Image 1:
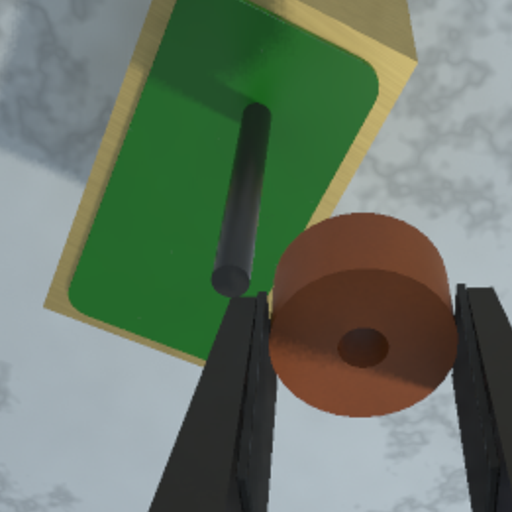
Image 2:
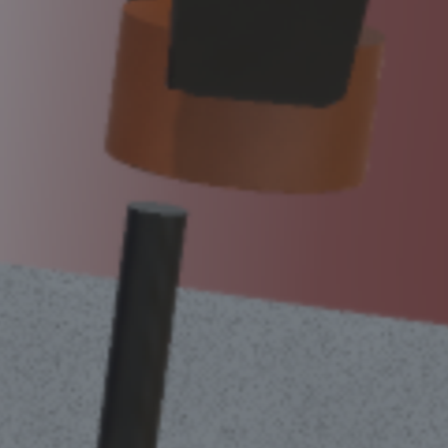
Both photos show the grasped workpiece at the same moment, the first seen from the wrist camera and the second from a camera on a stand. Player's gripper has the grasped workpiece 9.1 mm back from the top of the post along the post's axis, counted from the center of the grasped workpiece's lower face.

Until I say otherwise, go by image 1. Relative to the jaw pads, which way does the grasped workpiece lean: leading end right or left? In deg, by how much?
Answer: 1° left
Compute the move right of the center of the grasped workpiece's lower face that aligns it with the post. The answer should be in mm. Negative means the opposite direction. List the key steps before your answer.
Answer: Leading end at (360, 288), post at (230, 281)
Gap along the axis ≈ 9.1 mm
Pushed straight on, it lands at (359, 256)
Its miss has a component of 126.8 px right
Scale that way ≈ 6.03 px/mm
Offset = 126.8 / 6.03 = 21.0 mm
=> -21.0
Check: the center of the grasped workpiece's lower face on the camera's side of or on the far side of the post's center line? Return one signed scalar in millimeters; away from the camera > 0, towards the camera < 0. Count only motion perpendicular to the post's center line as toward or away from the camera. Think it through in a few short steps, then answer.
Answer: Image 1: leading end at (360, 288), post at (230, 281)
Image 2: leading end at (234, 165), post at (157, 208)
Let g be the gap along the axis, d the offset away from image 1's camera, and s the offset to the right in image 1
s ≈ 21.0 mm
In image 1 it looks -2.4 mm out along the axis: 0.57 g + 0.81 d - 0.1 s = -2.4
In image 2 it looks 5.3 mm out along the axis: 0.98 g - 0.18 s = 5.3
Solving: g = 9.3 mm, d = -6.9 mm
=> -6.9
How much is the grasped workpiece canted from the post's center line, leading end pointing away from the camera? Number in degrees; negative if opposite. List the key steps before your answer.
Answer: Leading end at (360, 288)
10 mm back along its center line: (362, 327)
If it were straight, that would be at (361, 327)
The difference has a component of 0.1 px towards the camera
At about 5.44 px/mm, that's 0.1 / 5.44 = 0.0 mm
Its rear end leans asin(0.0 / 10) = 0° that way
=> 0
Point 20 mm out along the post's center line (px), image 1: (218, 356)
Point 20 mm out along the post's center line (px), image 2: (181, 23)
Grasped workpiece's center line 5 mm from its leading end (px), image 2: (240, 118)
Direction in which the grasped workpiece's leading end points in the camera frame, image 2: [-0.10, 0.95, 0.29]
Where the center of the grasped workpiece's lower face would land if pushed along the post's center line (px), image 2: (222, 251)
